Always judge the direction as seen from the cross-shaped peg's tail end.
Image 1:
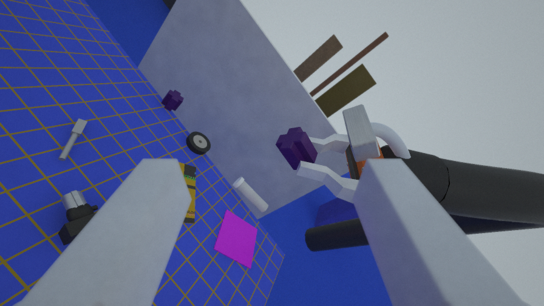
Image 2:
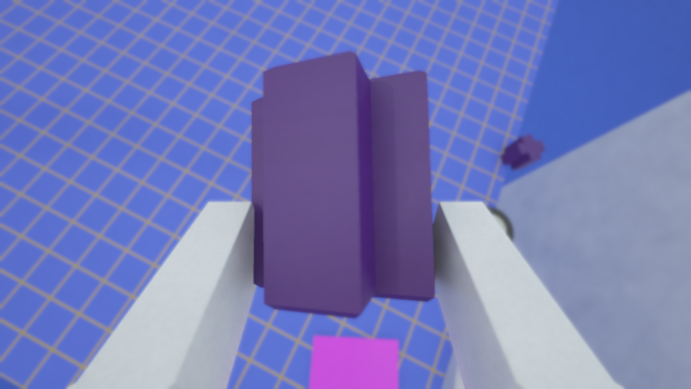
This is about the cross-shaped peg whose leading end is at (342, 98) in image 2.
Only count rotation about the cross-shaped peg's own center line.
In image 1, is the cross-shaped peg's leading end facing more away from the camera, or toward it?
Toward
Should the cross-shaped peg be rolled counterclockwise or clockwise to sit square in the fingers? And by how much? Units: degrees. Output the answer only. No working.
Clockwise, 18°
